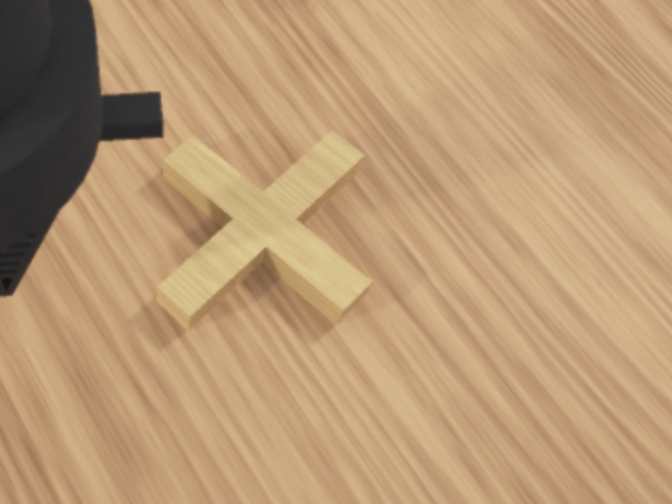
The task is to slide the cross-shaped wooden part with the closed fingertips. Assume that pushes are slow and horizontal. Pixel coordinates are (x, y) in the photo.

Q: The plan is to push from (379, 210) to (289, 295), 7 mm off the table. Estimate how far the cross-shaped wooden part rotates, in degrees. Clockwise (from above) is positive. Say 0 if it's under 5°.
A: 34
